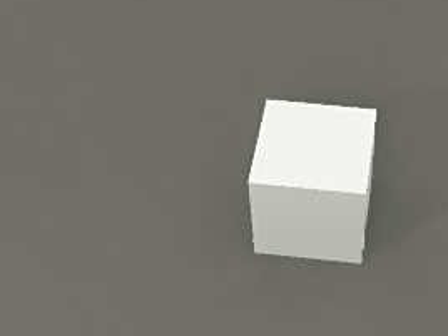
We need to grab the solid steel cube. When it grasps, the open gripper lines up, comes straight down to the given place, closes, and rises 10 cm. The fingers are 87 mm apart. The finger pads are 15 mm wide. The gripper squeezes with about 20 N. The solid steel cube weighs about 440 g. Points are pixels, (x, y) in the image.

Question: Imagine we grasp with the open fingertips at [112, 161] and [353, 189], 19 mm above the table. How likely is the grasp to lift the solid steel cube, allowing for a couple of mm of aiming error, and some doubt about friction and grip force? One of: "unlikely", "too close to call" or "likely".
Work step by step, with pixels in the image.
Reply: Way in: a finger hits the solid steel cube at [352, 167].
Answer: unlikely
